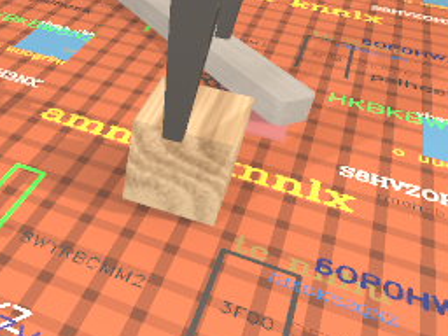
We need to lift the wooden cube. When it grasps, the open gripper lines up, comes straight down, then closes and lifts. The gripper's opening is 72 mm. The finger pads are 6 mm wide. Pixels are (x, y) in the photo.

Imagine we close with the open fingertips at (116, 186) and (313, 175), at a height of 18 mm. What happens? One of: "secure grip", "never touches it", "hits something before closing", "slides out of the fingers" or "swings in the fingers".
slides out of the fingers
